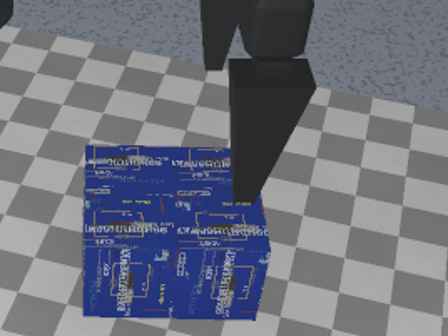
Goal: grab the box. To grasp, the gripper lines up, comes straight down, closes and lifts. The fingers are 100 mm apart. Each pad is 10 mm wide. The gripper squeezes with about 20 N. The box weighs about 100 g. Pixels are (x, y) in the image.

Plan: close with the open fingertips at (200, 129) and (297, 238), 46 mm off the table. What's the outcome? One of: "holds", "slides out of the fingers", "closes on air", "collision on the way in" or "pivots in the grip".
slides out of the fingers
